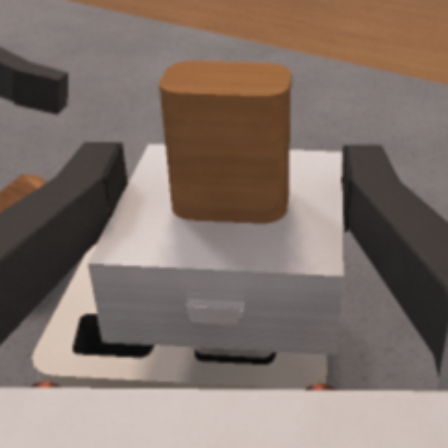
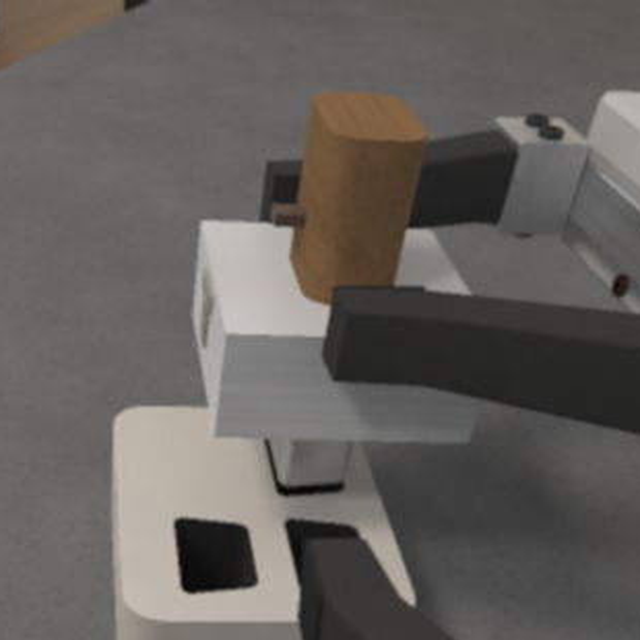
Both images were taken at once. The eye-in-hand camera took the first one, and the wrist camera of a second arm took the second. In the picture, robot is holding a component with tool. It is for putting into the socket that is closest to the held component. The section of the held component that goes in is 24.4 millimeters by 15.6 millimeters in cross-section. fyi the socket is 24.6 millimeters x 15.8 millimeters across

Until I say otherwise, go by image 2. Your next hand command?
It's lined up and straight, so slide it straight in.
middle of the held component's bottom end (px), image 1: (236, 334)
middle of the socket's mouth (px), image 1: (237, 341)
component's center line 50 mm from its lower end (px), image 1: (230, 172)
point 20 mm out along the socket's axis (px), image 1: (234, 283)
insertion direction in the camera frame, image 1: [-0.01, 0.84, 0.53]
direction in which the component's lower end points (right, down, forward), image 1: [-0.01, 0.84, 0.54]
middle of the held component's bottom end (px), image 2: (305, 456)
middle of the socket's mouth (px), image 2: (304, 465)
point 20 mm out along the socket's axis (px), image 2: (318, 387)
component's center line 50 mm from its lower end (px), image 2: (345, 240)
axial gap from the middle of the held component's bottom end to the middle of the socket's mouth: 2 mm
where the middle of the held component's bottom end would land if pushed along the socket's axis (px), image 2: (303, 465)
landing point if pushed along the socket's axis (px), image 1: (237, 341)
